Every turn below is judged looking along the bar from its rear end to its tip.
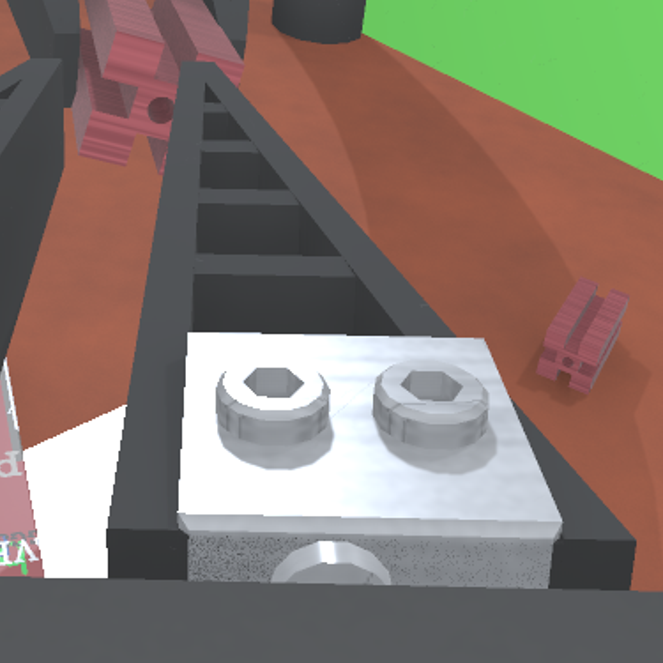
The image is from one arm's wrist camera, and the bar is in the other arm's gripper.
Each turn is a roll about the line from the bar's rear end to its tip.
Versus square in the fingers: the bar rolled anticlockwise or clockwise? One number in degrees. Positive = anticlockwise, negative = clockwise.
13

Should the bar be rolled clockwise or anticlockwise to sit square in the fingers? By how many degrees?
clockwise, 13°

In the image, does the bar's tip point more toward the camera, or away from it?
toward
